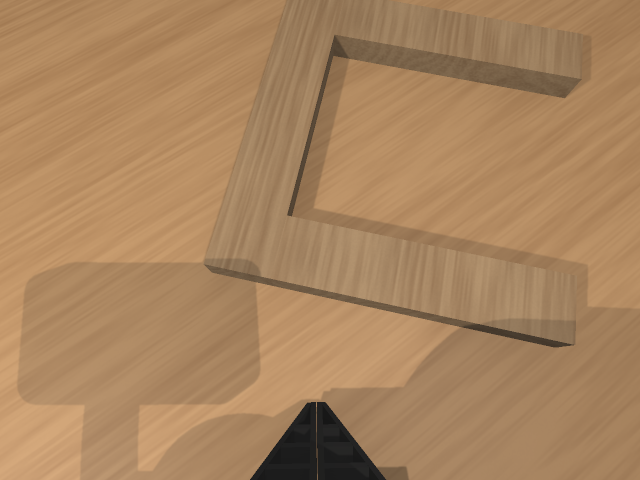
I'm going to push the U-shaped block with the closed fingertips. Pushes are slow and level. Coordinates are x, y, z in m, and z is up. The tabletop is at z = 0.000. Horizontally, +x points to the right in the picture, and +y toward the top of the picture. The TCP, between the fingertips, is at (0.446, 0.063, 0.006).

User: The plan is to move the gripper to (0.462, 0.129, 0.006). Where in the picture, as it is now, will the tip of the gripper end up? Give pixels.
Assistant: (355, 239)

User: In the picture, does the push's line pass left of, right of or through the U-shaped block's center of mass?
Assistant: Through it

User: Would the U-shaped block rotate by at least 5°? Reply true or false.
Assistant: false

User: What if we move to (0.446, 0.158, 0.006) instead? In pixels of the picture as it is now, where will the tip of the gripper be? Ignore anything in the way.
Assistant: (317, 178)

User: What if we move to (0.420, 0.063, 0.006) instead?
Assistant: (246, 412)

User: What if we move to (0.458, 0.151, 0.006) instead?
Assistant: (346, 192)

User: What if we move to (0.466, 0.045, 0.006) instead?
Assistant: (374, 466)

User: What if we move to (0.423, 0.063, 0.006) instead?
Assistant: (255, 410)
